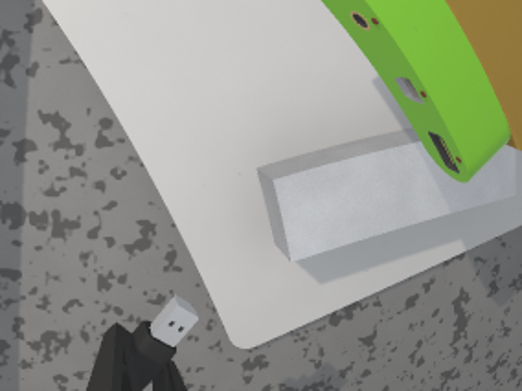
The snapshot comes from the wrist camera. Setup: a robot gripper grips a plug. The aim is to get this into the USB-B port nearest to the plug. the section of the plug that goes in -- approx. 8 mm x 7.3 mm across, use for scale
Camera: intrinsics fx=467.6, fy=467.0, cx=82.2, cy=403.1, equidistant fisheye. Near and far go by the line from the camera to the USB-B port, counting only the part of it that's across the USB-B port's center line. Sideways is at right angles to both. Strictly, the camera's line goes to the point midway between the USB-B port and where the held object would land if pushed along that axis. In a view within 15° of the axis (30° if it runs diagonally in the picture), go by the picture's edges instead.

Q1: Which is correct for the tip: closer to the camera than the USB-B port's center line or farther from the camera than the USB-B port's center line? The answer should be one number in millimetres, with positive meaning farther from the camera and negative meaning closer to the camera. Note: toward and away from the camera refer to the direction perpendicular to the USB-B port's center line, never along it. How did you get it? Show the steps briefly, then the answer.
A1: Tip at (185, 305), USB-B port at (408, 89)
Gap along the axis ≈ 89.3 mm
Pushed straight in, it lands at (407, 95)
Its miss has a component of 4.1 px farther from the camera
Scale that way ≈ 1.37 px/mm
Offset = 4.1 / 1.37 = 3.0 mm
So: 3.0
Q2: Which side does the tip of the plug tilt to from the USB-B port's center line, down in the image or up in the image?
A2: Up
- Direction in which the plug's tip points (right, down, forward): [0.53, -0.64, -0.55]
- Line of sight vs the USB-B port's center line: 65 degrees
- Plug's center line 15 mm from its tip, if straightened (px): (149, 339)
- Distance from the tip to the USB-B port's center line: 3.2 mm
